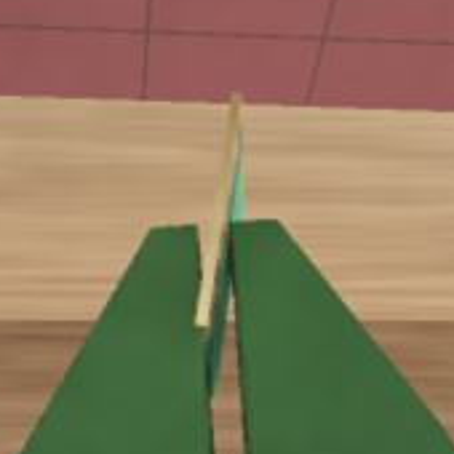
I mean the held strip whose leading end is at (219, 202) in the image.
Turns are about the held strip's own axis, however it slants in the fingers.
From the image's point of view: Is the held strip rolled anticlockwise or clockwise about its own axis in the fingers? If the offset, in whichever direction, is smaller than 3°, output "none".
Clockwise
